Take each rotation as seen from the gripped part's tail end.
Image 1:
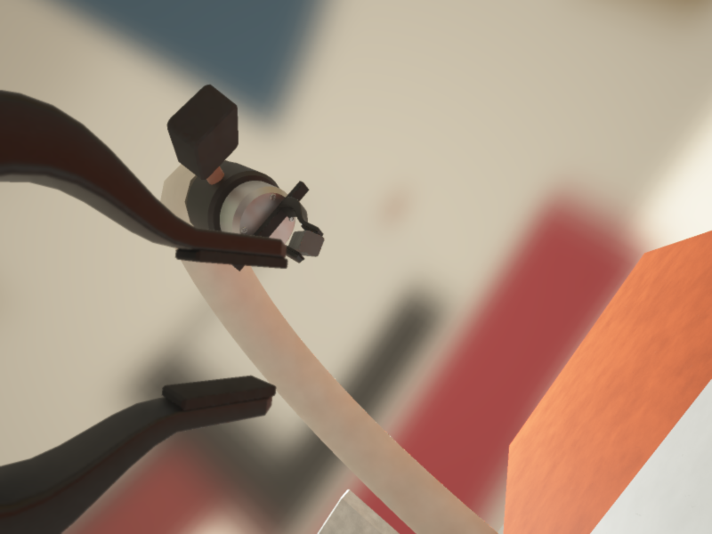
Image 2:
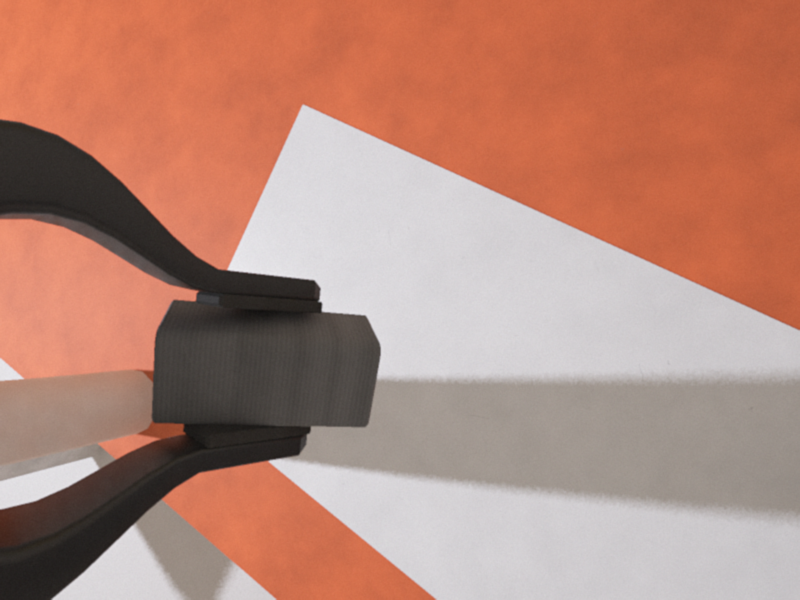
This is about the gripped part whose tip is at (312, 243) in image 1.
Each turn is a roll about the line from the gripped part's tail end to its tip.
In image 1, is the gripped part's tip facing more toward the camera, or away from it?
toward
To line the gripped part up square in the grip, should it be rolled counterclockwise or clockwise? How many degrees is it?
counterclockwise, 18°
